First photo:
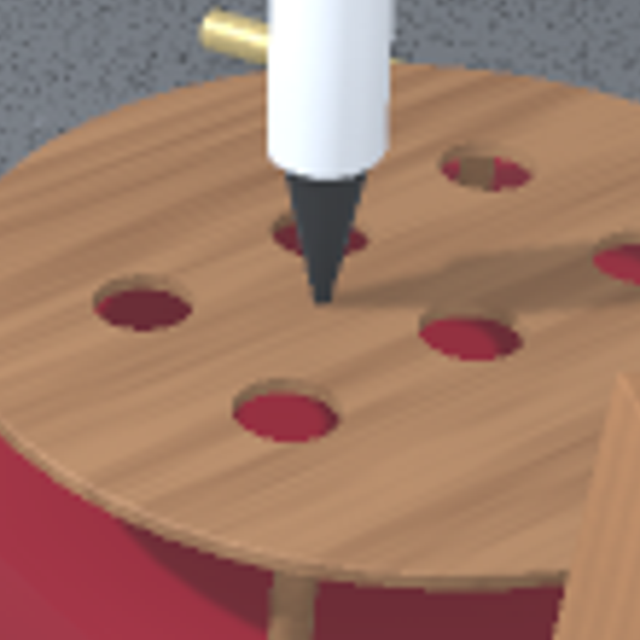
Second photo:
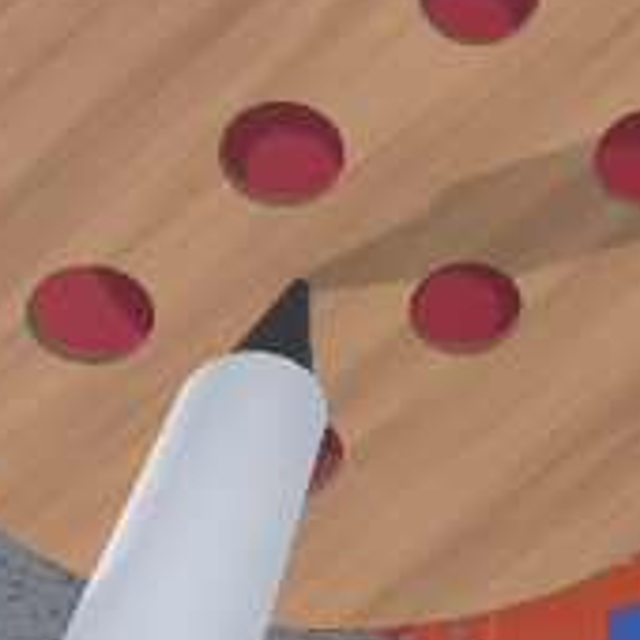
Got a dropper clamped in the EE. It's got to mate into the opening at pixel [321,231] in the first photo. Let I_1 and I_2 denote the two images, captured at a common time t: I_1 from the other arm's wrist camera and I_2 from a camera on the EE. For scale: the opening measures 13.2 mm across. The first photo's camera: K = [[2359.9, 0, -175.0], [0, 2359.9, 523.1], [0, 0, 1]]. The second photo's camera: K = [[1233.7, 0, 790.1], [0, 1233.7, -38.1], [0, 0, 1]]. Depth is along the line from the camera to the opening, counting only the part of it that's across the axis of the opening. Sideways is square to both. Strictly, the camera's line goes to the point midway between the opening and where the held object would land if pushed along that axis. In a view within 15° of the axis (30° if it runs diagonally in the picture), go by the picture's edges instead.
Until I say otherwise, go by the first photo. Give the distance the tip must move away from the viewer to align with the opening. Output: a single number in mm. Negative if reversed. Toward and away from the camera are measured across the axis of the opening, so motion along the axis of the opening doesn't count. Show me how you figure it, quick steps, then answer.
The first photo: tip at (322, 300), opening at (321, 231)
The second photo: tip at (300, 287), opening at (282, 155)
Let g be the gap along the axis, d the offset away from the first photo's camera, and s the offset to the right in the first photo
s ≈ 0.8 mm
In the first photo it looks -8.6 mm out along the axis: 0.85 g + 0.52 d = -8.6
In the second photo it looks 13.5 mm out along the axis: 0.49 g - 0.81 d - 0.33 s = 13.5
Solving: g = 0.2 mm, d = -16.9 mm
So: 16.9
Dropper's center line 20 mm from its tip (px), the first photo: (326, 161)
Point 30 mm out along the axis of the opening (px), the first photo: (336, 24)
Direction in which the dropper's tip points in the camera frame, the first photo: [0.10, 0.79, 0.60]
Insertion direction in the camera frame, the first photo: [0.07, 0.78, 0.62]
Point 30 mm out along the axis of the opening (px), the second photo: (219, 316)
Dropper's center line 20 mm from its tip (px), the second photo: (257, 400)
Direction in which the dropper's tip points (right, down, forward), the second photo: [-0.16, -0.32, 0.93]
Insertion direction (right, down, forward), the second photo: [-0.19, -0.33, 0.92]
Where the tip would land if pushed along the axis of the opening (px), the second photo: (300, 286)
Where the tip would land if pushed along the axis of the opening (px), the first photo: (321, 302)
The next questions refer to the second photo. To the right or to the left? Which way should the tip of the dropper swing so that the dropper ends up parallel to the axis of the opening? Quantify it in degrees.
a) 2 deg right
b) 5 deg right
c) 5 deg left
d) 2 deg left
d
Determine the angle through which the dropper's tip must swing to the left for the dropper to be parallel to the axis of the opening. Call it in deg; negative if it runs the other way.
2
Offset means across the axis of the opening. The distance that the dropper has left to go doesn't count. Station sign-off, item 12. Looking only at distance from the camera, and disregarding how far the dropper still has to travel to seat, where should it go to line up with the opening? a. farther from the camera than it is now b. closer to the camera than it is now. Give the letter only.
b
